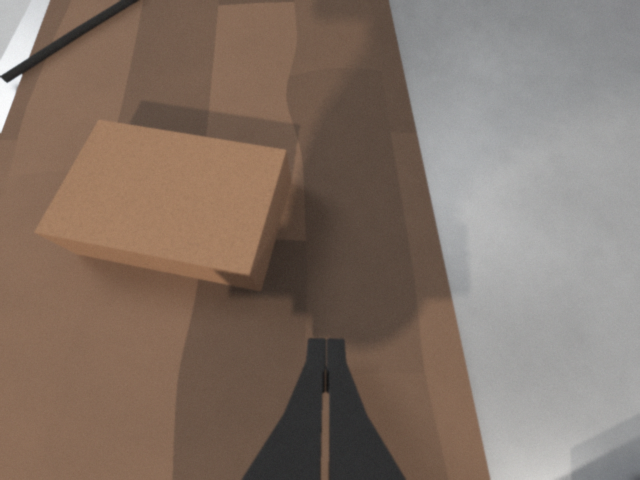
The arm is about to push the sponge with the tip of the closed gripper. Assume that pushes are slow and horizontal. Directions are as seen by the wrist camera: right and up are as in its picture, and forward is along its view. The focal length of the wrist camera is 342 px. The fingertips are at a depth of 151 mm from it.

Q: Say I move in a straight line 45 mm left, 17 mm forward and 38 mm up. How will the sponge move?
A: It slides along with almost no turn.

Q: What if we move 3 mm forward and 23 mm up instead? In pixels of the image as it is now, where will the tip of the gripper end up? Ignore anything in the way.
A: (326, 295)

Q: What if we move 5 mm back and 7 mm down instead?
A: (326, 368)
